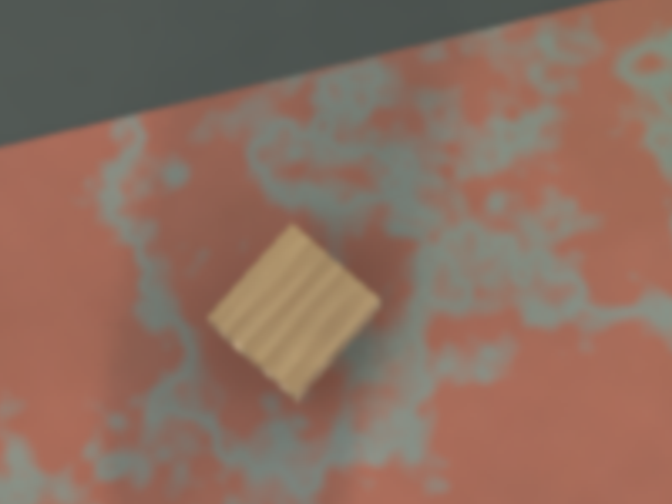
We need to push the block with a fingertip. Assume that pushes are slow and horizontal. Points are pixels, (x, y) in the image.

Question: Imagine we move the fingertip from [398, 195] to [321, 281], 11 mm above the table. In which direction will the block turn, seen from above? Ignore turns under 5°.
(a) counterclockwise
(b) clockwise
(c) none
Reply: c
